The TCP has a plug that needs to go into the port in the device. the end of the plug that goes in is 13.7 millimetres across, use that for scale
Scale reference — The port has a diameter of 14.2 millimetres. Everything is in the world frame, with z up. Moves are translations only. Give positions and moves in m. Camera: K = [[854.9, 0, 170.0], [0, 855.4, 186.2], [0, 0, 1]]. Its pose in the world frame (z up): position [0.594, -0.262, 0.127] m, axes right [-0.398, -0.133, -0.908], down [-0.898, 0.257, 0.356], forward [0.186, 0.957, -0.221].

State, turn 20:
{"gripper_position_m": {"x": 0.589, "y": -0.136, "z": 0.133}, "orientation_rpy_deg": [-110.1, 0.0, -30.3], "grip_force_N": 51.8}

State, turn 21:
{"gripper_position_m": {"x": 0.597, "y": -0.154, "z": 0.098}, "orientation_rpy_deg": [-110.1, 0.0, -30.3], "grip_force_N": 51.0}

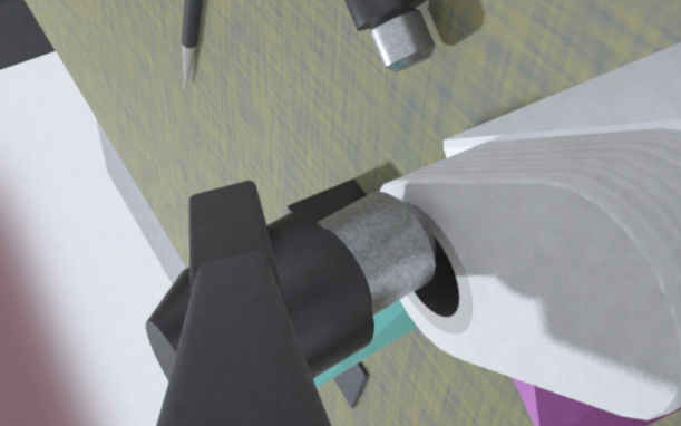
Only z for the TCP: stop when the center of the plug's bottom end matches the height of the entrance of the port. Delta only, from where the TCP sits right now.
{"x": 0.000, "y": 0.000, "z": -0.001}

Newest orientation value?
[-110.1, 0.0, -30.3]
